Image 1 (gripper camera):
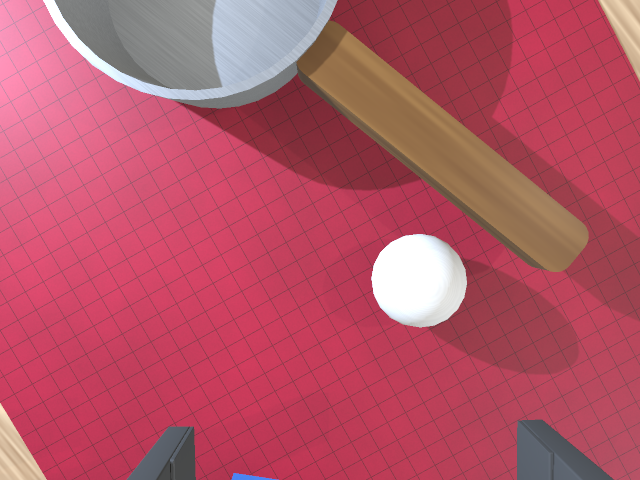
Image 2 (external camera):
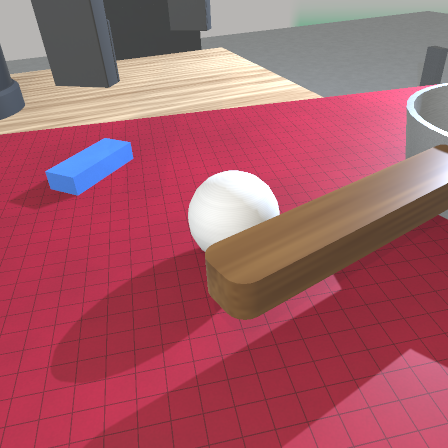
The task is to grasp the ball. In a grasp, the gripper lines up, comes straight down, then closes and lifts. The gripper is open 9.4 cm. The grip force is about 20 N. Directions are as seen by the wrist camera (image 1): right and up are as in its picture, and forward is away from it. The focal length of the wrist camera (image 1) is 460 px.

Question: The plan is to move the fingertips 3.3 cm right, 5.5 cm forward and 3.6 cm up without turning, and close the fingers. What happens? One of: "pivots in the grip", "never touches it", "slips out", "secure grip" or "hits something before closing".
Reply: secure grip

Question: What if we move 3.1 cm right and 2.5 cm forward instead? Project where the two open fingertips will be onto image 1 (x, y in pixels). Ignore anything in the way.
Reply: (305, 425) and (576, 420)

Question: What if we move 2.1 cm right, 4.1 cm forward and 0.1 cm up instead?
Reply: (278, 406) and (524, 402)

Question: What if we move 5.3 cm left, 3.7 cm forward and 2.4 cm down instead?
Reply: (80, 477) and (332, 472)
